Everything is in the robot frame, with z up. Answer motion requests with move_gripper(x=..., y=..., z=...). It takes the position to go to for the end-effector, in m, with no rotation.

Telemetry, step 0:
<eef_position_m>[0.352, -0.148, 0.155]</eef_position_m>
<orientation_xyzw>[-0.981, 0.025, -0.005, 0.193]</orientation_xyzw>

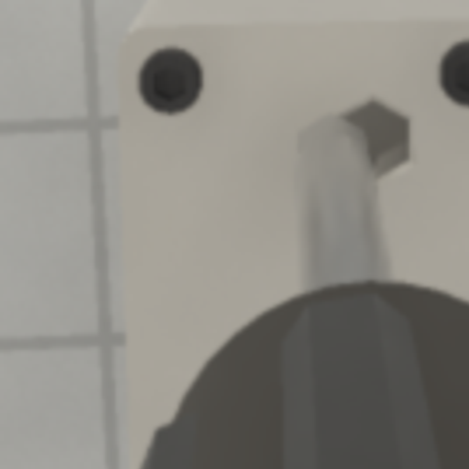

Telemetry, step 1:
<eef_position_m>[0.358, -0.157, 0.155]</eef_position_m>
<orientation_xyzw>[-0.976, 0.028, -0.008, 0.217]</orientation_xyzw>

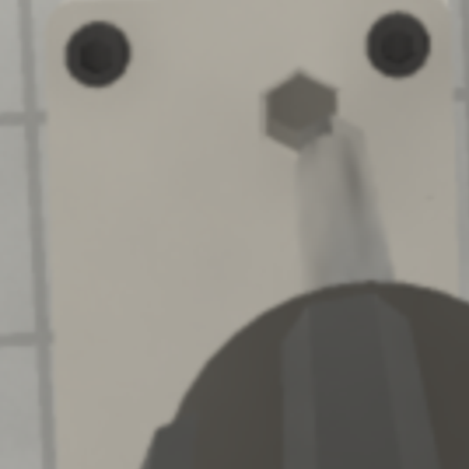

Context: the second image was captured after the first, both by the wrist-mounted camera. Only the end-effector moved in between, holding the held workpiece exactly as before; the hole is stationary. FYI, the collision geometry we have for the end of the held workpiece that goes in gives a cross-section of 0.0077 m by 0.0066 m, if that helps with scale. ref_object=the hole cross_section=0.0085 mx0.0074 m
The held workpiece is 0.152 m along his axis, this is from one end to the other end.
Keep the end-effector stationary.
move_gripper(x=0.358, y=-0.157, z=0.155)
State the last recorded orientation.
[-0.976, 0.028, -0.008, 0.217]
